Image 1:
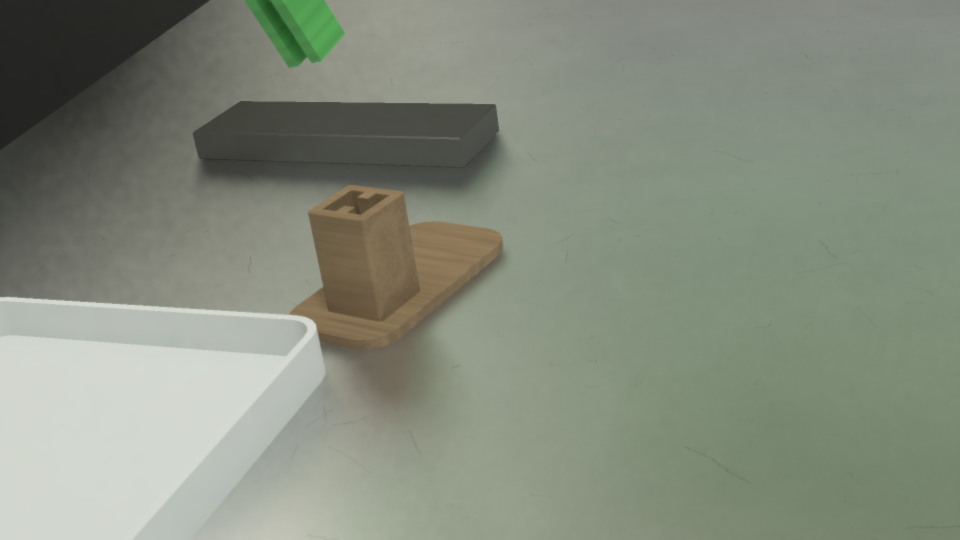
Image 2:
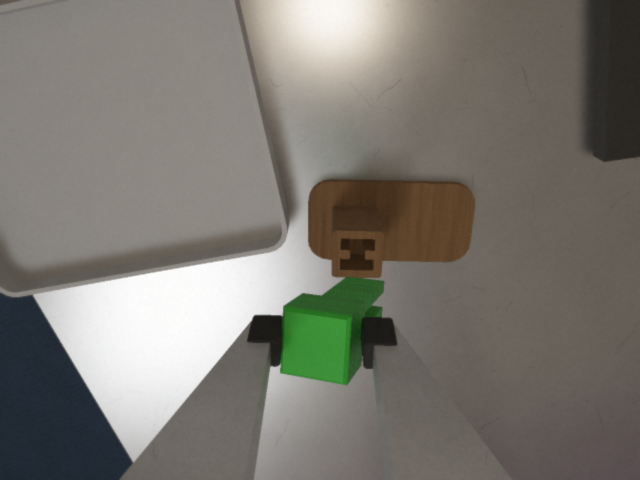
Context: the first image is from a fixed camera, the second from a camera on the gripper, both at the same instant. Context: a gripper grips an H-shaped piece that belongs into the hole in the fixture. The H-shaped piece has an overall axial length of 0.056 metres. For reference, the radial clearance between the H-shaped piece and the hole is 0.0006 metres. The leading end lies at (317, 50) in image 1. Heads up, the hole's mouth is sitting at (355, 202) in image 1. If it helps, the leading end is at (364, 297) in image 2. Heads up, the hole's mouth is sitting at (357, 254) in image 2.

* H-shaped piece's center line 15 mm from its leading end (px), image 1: (289, 7)
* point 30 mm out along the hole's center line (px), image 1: (338, 108)
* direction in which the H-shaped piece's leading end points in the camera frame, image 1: [0.46, 0.73, 0.51]
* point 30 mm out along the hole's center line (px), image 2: (360, 285)
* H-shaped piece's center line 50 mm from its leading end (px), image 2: (321, 339)
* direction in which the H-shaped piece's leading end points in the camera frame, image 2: [0.31, -0.14, 0.94]
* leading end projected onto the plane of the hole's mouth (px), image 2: (358, 246)
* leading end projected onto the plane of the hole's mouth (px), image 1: (345, 200)
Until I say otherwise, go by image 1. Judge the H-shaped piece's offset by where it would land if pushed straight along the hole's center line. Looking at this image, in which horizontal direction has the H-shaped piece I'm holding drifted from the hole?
To the left.
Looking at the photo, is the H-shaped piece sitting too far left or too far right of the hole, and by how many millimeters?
Too far left, 3 mm
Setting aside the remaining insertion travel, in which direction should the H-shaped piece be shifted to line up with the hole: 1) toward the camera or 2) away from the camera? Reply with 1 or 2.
1
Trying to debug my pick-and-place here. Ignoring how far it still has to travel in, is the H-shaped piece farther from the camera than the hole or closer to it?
Farther
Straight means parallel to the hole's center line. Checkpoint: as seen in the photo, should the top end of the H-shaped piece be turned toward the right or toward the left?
right
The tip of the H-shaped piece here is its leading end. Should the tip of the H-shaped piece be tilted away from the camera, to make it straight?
No
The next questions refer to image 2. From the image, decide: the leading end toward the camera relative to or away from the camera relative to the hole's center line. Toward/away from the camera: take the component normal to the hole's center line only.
toward
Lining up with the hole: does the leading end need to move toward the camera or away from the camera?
away
